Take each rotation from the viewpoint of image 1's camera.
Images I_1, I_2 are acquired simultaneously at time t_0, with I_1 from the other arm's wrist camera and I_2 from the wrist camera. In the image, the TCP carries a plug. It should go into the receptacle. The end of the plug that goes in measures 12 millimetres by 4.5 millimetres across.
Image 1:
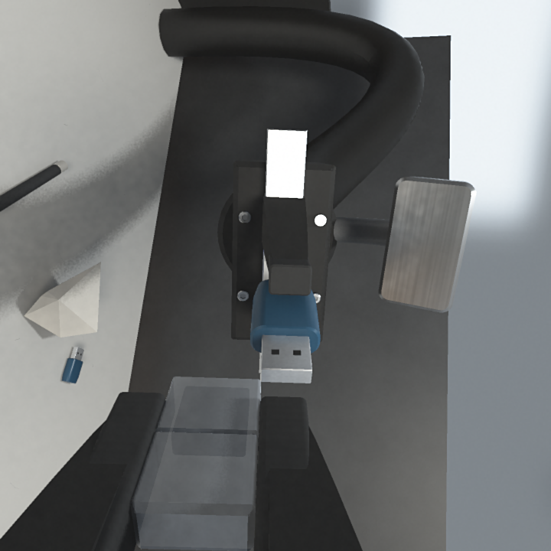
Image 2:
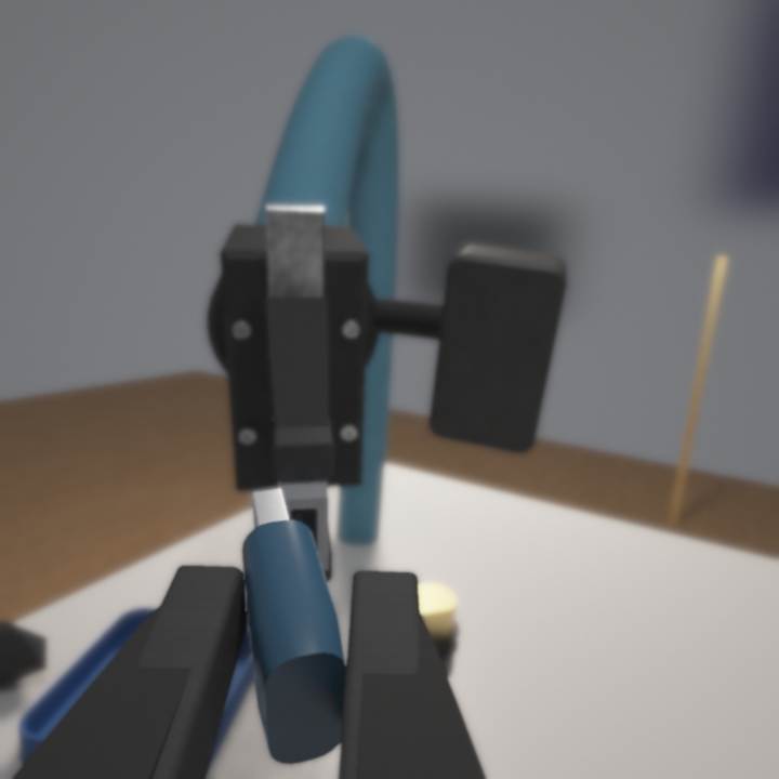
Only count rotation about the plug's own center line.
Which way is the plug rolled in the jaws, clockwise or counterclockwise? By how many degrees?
0°

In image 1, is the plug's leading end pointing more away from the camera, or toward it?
Toward
